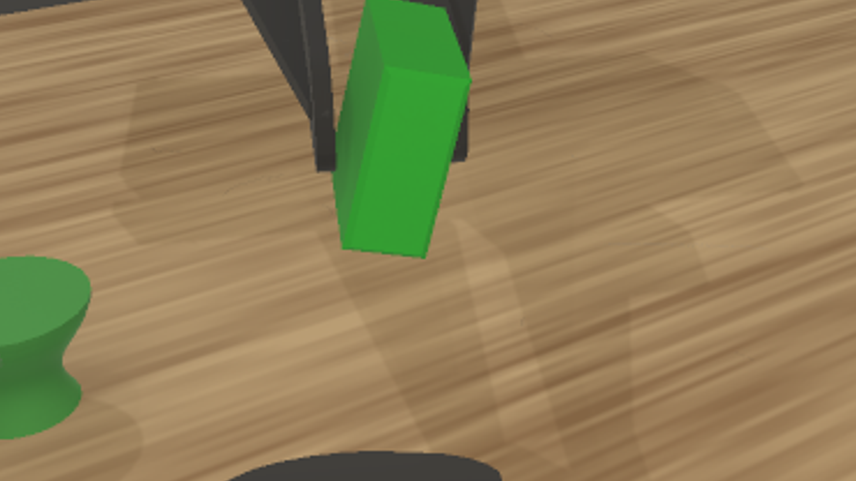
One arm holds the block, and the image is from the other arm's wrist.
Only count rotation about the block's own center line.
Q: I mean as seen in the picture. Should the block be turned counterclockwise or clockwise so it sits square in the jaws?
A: Counterclockwise
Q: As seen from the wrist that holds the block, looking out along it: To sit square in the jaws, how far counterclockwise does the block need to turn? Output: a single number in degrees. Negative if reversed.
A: -14
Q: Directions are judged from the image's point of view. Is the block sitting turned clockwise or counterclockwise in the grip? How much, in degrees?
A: Clockwise, 14 degrees
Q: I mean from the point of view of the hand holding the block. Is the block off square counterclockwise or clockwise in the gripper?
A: Counterclockwise
